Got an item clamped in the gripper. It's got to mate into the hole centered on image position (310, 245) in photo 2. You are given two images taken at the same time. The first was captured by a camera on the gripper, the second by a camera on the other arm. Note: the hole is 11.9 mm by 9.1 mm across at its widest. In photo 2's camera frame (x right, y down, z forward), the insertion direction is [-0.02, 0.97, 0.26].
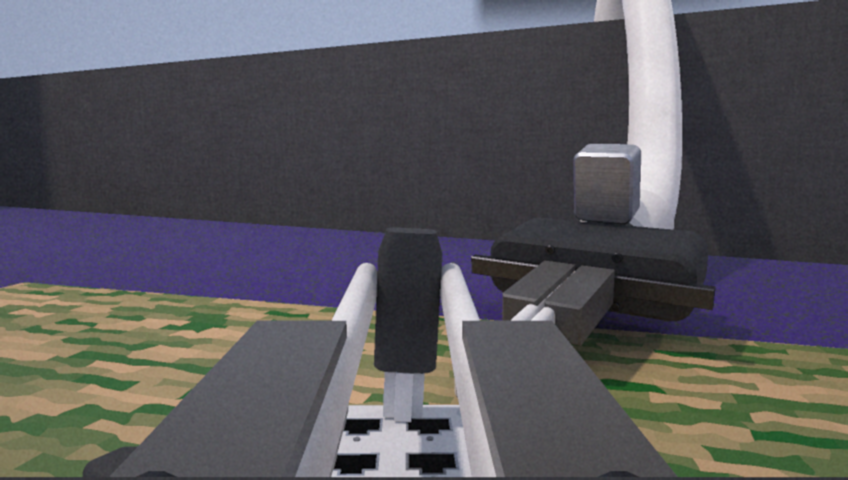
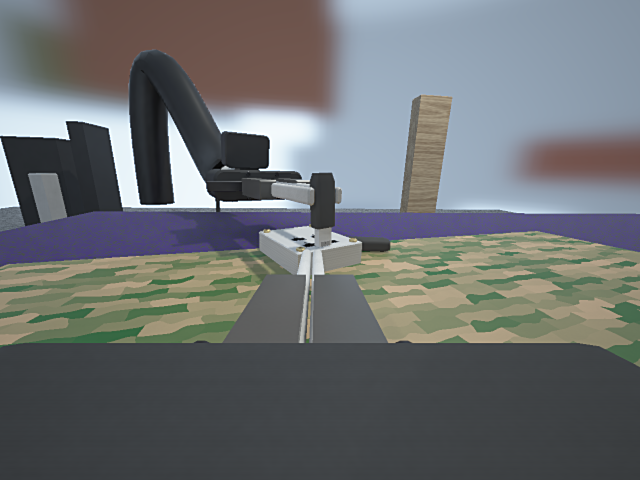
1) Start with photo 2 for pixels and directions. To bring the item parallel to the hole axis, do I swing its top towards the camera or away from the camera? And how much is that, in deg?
Away, 1 degree

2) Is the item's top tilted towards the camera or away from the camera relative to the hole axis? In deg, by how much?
Towards, 1 degree
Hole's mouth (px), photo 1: (428, 424)
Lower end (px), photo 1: (402, 413)
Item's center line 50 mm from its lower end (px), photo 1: (410, 249)
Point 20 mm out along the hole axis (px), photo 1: (429, 358)
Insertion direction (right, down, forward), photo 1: [0.00, 0.99, 0.15]
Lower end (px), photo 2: (323, 245)
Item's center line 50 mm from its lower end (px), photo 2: (322, 180)
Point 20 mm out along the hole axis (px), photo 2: (311, 220)
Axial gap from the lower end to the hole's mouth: 0.4 mm
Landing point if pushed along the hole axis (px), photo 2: (323, 245)
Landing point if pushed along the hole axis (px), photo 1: (402, 414)

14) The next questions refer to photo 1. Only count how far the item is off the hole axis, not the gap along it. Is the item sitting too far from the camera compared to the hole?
Yes

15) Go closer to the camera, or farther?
Closer.

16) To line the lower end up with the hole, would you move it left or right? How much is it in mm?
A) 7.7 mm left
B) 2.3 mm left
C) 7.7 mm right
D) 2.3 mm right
C
